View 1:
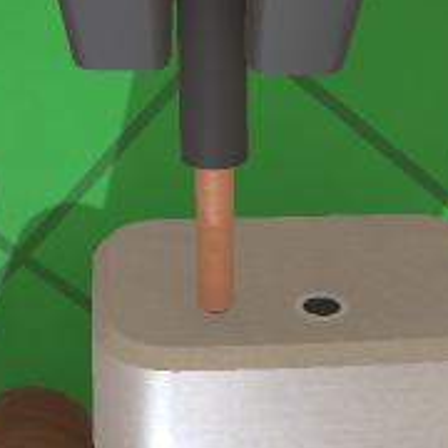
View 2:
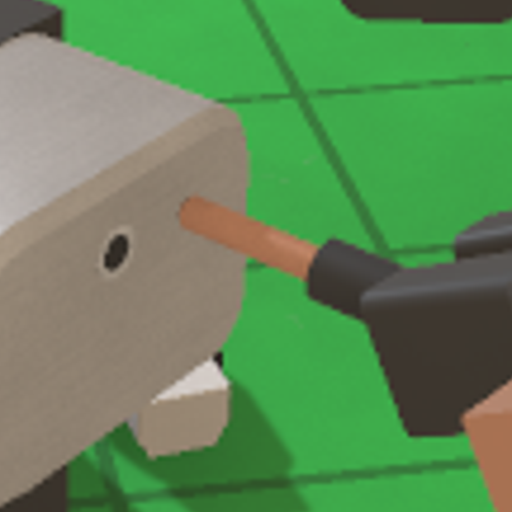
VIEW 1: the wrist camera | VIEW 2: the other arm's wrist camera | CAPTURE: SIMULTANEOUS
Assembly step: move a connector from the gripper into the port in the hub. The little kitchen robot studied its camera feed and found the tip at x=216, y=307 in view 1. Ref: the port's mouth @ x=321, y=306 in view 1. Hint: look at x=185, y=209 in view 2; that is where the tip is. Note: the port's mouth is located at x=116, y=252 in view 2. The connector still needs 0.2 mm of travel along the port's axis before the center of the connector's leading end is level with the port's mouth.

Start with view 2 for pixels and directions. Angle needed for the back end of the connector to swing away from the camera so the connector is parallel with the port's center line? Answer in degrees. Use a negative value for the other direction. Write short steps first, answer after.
If it were straight, the connector would be seen about 59° from end-on
It's seen about 61° from end-on
Its back end leans 61 - 59 = 2° further from the camera, so its tip points nearer to the camera
Answer: -2

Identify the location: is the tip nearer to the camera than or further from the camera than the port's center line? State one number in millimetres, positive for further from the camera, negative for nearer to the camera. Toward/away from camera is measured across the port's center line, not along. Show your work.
View 2: tip at x=185, y=209, port at x=116, y=252
View 1: tip at x=216, y=307, port at x=321, y=306
Let g be the gap along the axis, d the offset away from view 2's camera, and s the offset downward in view 2
s ≈ -7.3 mm
In view 2 it looks 5.0 mm out along the axis: 0.85 g + 0.53 d + 0.01 s = 5.0
In view 1 it looks -11.6 mm across the axis (right is positive): -0.89 d + 0.46 s = -11.6
Solving: g = 0.2 mm, d = 9.3 mm
Answer: 9.3
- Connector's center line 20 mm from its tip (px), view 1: x=214, y=139
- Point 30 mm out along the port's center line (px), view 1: x=337, y=50
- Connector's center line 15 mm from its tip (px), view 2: x=300, y=258
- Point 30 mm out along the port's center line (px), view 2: x=350, y=359
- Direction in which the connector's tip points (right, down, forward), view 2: [-0.76, -0.28, 0.59]
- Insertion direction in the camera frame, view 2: [-0.74, -0.27, 0.62]
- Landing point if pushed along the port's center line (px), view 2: x=184, y=209
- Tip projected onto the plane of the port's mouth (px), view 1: x=215, y=309
